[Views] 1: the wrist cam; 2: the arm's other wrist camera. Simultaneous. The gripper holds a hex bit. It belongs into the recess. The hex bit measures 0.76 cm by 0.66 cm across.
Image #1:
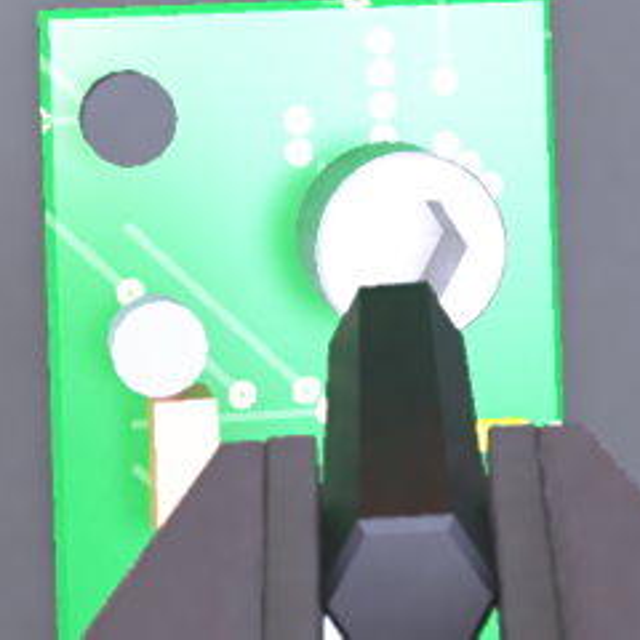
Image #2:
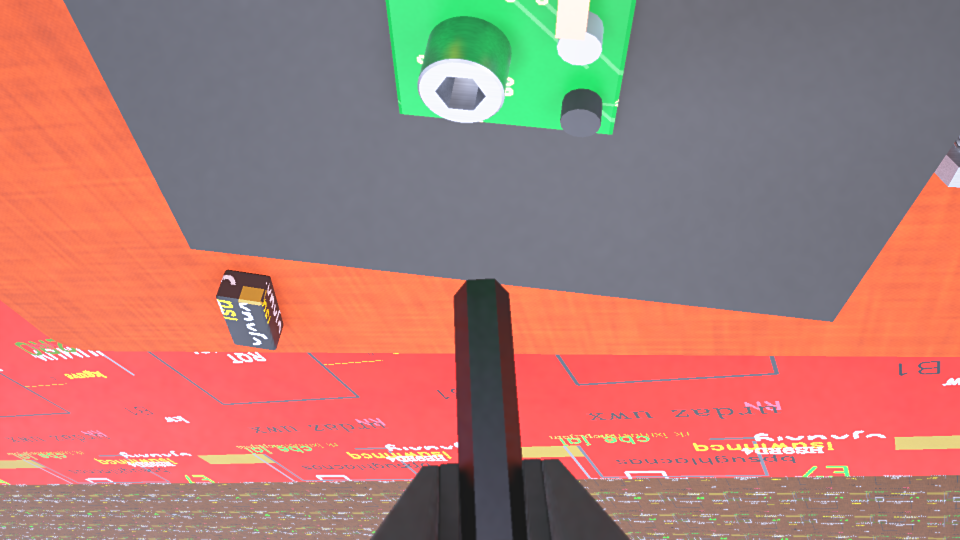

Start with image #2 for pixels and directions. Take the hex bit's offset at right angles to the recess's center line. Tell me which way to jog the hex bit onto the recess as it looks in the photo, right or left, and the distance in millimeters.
Left, 8 millimeters
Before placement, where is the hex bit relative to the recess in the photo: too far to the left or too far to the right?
It's too far to the right.
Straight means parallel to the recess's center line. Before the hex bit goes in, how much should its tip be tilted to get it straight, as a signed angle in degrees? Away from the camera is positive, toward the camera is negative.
-8°
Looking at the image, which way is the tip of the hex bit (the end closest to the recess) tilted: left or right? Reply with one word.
left
